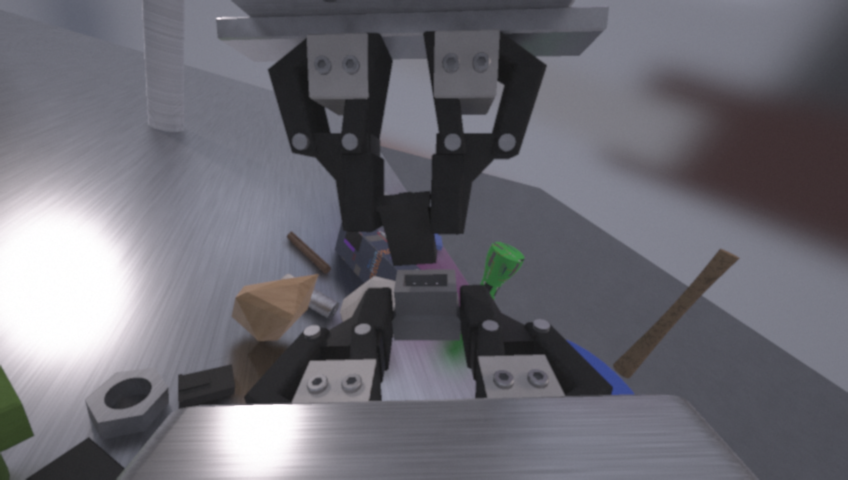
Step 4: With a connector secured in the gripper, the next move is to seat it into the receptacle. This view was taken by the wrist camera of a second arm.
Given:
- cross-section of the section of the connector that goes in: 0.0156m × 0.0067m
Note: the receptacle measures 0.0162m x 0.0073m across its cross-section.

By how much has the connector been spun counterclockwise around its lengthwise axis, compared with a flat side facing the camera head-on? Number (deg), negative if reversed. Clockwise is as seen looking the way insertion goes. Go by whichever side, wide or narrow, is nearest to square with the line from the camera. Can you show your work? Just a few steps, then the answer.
Across its tip, its midline runs from [394, 260] to [436, 258]
Square to the camera, that would run from [394, 263] to [436, 255]
So it's rolled about 13° clockwise
=> -13
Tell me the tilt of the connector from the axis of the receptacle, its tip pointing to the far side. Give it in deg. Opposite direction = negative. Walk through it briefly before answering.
If it were straight, the connector would be seen about 57° from end-on
It's seen about 53° from end-on
Its tail end leans 57 - 53 = 4° to the near side, so its tip points to the far side
=> 4
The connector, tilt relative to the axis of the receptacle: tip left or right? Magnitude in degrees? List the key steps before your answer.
Tip at [415, 259]
20 mm back along its center line: [406, 211]
If it were straight, that would be at [413, 209]
The difference has a component of 7.0 px left
At about 3.02 px/mm, that's 7.0 / 3.02 = 2.3 mm
Its tail end leans asin(2.3 / 20) = 7° that way, so its tip points right
=> right, 7°
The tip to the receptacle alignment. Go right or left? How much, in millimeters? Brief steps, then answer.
Tip at [415, 259], receptacle at [425, 280]
Gap along the axis ≈ 7.4 mm
Pushed straight in, it lands at [416, 276]
Its miss has a component of 8.8 px left
Scale that way ≈ 2.69 px/mm
Offset = 8.8 / 2.69 = 3.3 mm
=> right, 3.3 mm
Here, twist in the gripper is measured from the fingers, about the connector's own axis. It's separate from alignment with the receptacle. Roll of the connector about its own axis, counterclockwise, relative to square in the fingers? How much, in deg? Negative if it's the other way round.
0
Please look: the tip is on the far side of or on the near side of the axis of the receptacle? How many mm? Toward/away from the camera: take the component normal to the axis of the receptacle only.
far side, 2.9 mm
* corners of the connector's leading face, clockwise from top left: [396, 255], [437, 252], [436, 264], [393, 266]
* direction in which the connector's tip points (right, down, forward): [0.15, 0.82, 0.56]
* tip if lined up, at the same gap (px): [425, 263]
